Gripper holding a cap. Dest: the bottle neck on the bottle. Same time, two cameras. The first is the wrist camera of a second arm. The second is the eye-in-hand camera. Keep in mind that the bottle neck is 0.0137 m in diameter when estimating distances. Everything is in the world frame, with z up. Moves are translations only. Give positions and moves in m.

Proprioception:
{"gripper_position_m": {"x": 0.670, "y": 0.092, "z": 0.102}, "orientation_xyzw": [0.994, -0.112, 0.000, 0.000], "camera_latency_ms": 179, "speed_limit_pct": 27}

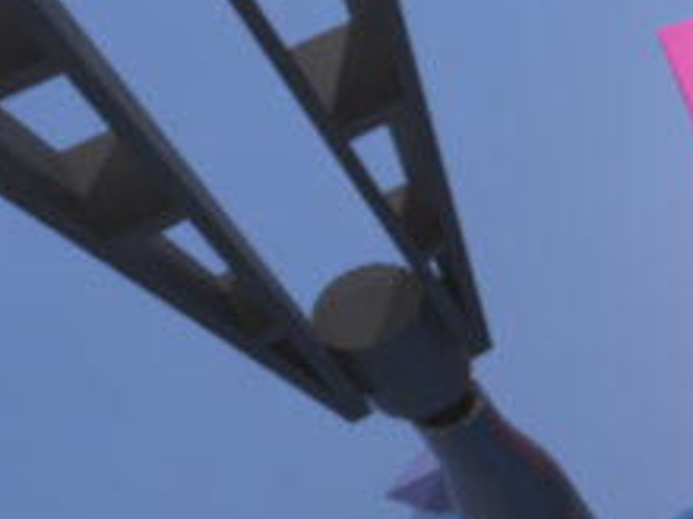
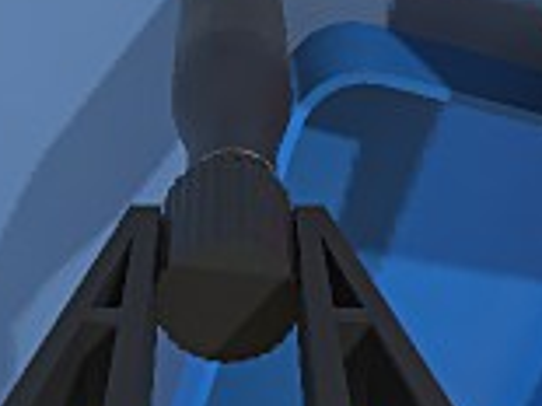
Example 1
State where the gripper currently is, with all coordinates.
{"x": 0.670, "y": 0.092, "z": 0.102}

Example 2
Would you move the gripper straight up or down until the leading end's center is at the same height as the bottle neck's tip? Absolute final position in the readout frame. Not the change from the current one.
{"x": 0.670, "y": 0.092, "z": 0.094}
